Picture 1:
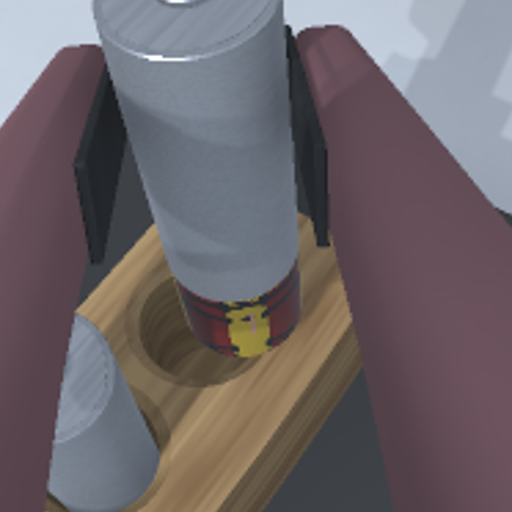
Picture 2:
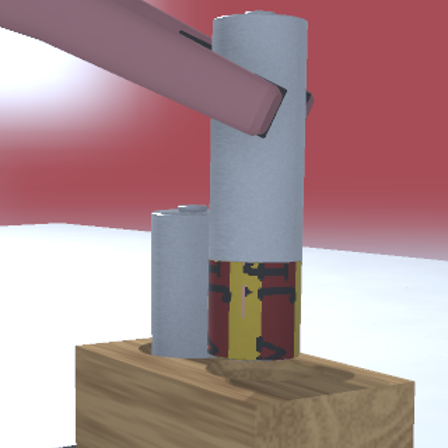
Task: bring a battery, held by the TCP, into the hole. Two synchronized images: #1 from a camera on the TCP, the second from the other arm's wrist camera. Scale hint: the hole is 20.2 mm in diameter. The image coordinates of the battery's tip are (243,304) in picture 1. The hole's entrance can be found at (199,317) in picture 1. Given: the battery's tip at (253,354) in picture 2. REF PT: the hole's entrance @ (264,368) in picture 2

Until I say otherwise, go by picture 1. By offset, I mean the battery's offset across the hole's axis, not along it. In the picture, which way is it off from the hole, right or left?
right

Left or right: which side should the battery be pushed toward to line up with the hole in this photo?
left

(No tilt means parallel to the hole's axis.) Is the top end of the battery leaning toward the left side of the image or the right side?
Left side

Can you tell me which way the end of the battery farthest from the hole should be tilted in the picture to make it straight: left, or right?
Right

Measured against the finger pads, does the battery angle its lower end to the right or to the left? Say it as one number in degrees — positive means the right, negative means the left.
+2
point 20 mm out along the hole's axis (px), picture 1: (186,255)
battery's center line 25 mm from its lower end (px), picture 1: (227,218)
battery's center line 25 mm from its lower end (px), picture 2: (256,227)
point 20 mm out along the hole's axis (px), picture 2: (265,271)
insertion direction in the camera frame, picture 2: [0.00, 0.99, 0.12]
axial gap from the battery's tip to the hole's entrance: 4 mm
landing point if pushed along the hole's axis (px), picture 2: (253,375)
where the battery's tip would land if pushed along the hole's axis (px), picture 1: (244,316)
